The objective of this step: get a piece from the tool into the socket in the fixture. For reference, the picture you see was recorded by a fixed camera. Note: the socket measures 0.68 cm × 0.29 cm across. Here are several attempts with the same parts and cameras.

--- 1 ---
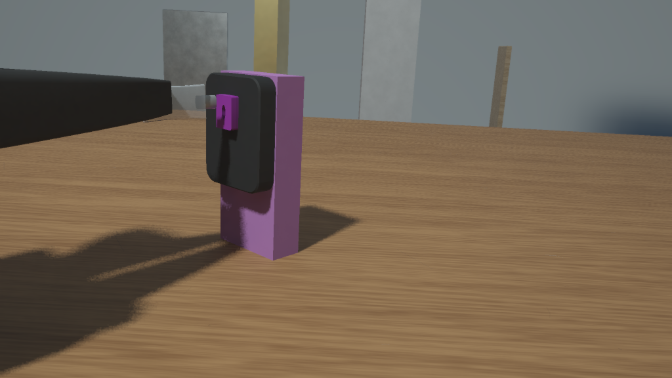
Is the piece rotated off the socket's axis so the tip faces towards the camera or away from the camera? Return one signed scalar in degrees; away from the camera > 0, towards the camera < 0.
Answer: -2.1

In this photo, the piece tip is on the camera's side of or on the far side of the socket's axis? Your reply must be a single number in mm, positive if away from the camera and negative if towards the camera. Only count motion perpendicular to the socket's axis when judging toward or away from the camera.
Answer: -1.8

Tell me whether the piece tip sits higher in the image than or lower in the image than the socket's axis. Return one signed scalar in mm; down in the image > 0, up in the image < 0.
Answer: -4.8

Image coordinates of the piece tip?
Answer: (215, 101)

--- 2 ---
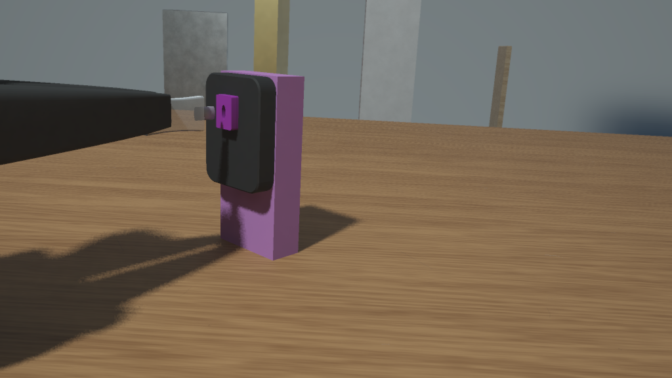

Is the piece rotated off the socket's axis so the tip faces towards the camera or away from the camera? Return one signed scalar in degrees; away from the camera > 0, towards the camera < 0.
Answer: 0.0

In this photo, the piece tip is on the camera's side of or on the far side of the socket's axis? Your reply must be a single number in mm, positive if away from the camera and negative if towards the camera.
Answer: 0.0

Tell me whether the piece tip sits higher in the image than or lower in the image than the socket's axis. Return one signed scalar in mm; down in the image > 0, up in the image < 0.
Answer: 0.0

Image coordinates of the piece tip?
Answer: (213, 112)

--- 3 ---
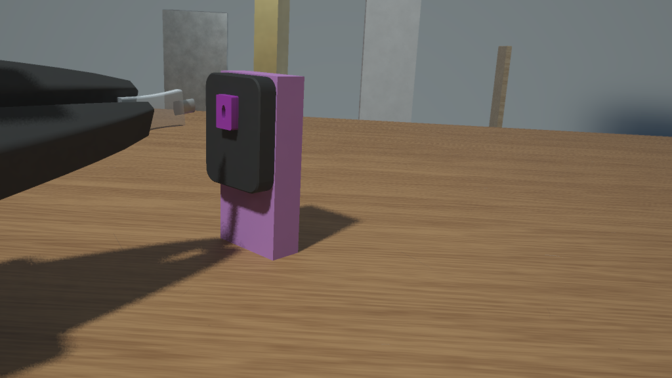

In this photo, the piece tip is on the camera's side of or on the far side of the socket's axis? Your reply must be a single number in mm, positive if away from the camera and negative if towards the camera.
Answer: -0.8

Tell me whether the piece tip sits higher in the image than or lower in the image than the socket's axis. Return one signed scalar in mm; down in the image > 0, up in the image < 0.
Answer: -3.7

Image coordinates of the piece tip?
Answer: (193, 105)

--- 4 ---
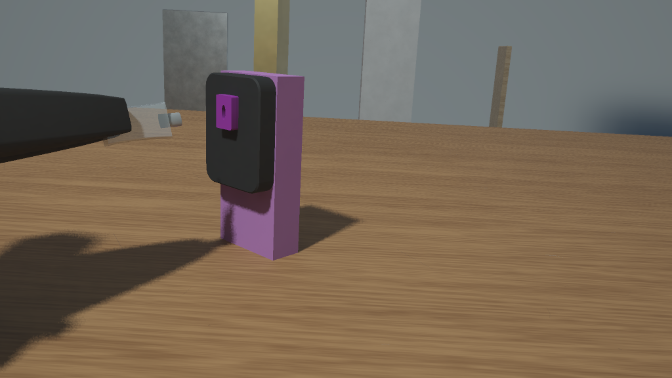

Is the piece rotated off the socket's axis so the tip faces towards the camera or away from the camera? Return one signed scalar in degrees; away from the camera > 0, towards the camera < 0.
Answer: -3.5

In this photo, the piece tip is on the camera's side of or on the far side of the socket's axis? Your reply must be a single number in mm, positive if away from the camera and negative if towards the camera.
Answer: 2.5

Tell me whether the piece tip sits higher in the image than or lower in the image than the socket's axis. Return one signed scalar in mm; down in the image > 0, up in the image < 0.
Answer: 1.9

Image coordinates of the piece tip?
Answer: (180, 119)

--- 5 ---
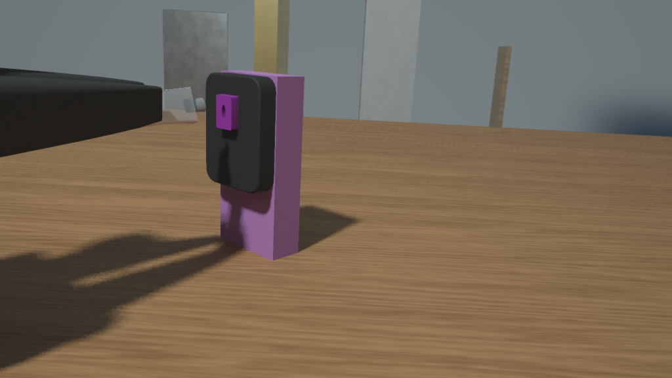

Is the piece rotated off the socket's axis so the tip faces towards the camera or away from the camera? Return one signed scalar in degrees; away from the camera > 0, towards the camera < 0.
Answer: 1.3

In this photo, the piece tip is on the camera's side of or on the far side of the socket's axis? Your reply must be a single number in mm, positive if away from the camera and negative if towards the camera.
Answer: -2.0

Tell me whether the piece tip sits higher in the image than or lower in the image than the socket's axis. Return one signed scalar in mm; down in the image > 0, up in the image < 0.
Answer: -3.8

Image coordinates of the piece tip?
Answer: (204, 104)

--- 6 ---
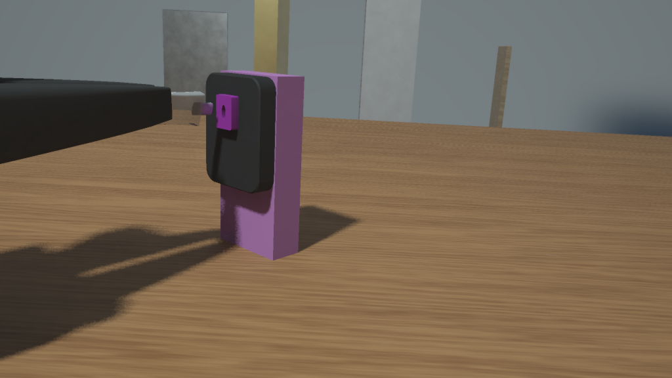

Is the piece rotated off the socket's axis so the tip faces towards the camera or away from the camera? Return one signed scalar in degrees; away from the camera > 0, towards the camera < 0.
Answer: 0.4

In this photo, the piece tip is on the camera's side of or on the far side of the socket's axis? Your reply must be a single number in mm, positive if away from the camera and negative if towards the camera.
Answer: 6.0

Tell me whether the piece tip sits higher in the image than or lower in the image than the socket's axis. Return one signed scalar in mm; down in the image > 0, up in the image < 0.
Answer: -1.7

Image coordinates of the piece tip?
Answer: (211, 109)

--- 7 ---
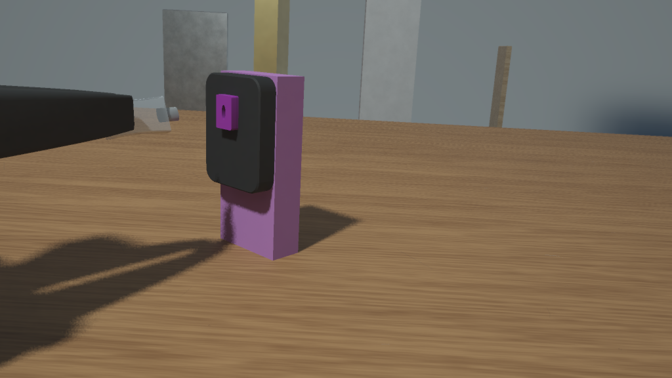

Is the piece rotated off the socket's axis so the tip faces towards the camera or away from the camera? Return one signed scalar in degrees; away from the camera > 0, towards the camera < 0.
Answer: 5.2

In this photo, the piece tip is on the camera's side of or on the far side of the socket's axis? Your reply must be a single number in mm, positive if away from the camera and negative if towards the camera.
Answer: 3.1

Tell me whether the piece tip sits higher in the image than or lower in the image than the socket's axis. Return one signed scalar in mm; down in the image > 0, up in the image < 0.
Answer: -0.4

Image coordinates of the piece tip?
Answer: (177, 113)

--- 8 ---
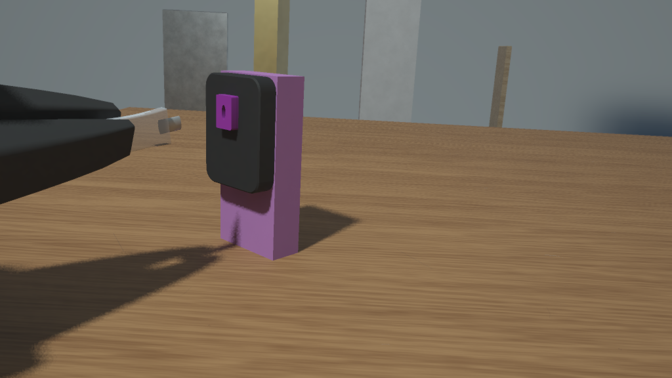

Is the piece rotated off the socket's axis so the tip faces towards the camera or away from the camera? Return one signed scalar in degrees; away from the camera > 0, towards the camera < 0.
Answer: -1.3

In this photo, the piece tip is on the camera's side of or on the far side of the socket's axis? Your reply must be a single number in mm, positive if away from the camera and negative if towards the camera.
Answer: -2.9

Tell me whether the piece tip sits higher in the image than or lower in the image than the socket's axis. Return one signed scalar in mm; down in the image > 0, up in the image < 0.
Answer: 3.4

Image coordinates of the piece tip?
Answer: (179, 122)
